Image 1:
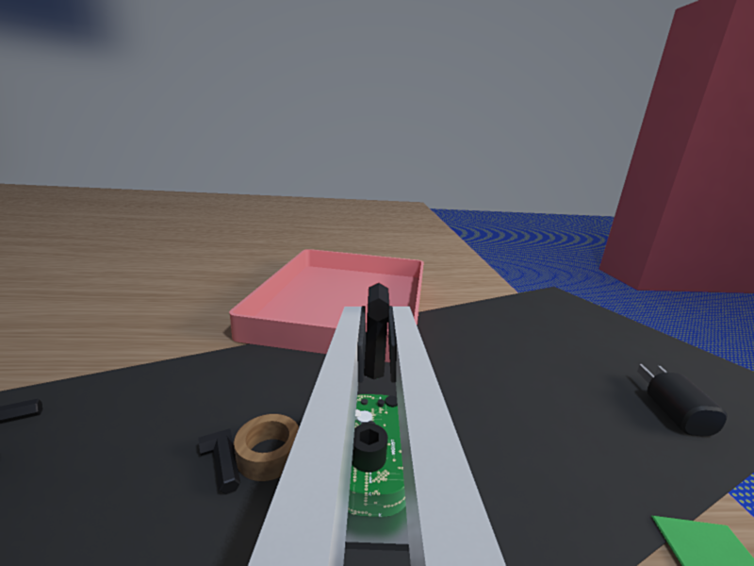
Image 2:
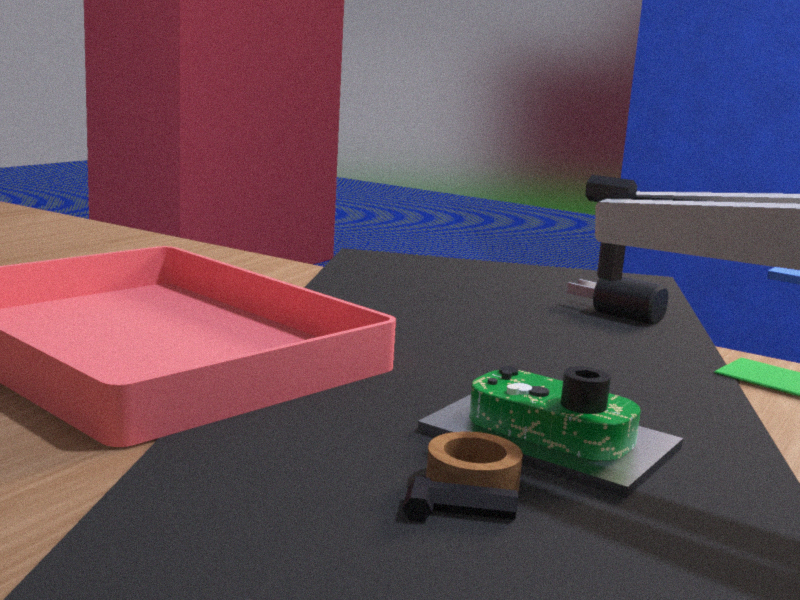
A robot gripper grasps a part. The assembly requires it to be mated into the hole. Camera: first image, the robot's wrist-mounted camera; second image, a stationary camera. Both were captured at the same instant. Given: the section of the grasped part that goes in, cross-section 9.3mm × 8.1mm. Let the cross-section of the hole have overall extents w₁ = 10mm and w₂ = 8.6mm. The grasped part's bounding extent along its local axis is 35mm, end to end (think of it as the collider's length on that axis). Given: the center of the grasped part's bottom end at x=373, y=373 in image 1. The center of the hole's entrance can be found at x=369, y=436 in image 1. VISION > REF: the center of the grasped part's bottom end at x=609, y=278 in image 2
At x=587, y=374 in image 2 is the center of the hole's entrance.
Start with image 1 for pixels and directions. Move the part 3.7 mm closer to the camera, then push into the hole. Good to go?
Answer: Not yet. That move goes the wrong way. Shift the part 3.7 mm farther from the camera. Then push it straight in.
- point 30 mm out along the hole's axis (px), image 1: x=372, y=381
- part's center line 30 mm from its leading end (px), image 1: x=378, y=306
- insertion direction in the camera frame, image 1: [-0.05, 0.93, 0.37]
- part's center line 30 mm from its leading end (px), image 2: x=619, y=193
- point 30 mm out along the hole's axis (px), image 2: x=596, y=294
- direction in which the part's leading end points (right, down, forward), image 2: [-0.06, 0.96, 0.26]
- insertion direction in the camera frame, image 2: [-0.06, 0.96, 0.27]
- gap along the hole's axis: 36.6 mm
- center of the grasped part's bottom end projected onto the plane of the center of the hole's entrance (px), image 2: x=597, y=376
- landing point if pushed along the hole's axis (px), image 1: x=369, y=443
